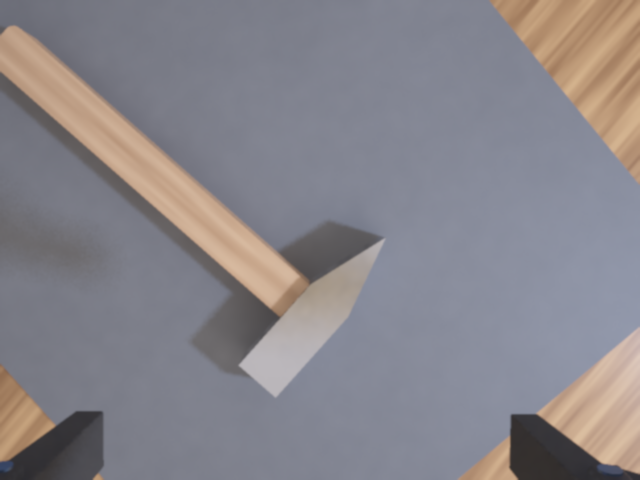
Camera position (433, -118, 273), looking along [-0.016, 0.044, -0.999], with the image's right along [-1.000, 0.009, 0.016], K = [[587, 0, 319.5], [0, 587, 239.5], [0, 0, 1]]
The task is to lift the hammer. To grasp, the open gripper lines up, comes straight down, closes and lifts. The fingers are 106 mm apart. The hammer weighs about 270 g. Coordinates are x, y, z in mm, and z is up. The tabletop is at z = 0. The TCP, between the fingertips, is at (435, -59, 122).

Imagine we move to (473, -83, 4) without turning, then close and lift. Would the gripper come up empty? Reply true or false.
true

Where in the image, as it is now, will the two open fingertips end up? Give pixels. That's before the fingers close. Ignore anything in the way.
(108, 290) and (339, 293)

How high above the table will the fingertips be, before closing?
4 mm
